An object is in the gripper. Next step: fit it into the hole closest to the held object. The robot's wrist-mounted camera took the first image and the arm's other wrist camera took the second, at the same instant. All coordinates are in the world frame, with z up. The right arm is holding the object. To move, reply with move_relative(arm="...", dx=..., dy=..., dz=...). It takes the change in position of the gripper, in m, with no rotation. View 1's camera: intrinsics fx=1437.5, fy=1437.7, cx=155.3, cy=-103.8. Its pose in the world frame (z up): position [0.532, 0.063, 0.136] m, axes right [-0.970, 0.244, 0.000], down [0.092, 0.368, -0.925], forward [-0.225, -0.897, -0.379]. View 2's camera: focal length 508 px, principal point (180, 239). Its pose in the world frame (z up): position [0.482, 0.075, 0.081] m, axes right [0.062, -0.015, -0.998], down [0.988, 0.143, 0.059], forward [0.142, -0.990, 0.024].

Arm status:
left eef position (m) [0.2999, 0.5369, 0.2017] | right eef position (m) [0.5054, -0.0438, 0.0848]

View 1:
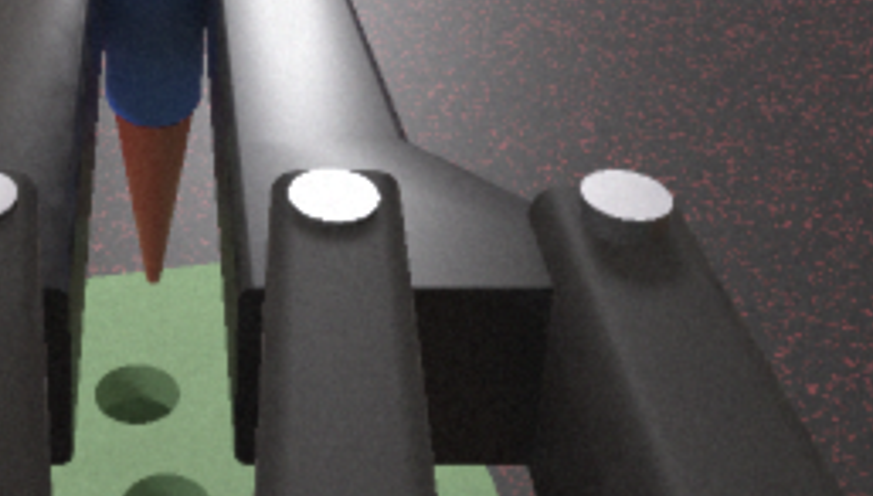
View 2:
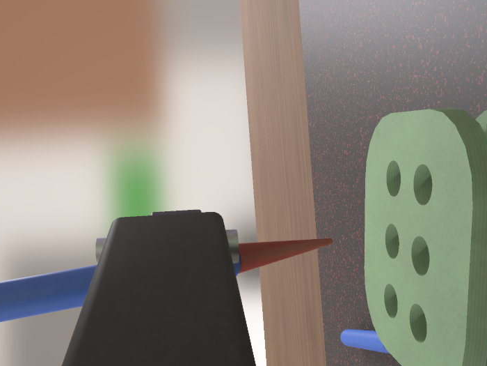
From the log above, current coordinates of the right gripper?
[0.5054, -0.0438, 0.0848]
